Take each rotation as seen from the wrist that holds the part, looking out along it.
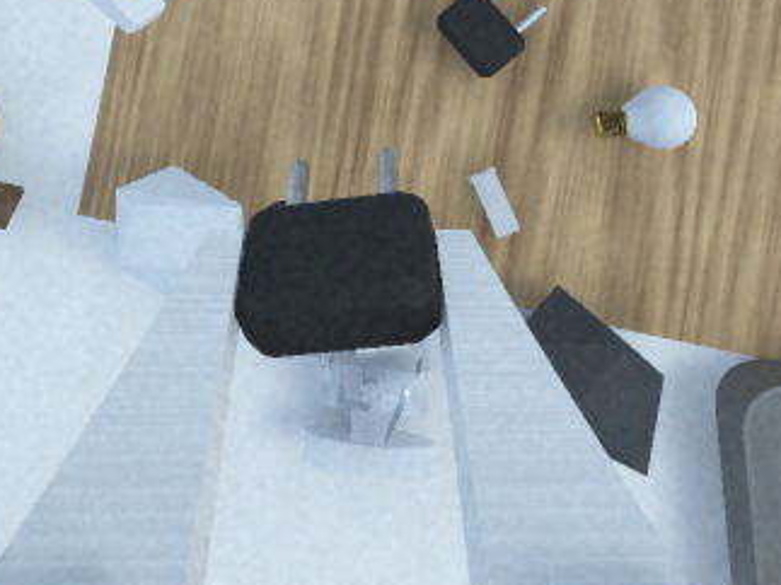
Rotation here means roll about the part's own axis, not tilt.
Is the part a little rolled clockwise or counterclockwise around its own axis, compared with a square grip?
Counterclockwise
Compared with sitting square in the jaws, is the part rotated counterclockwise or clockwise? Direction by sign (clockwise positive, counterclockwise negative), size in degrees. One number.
-12
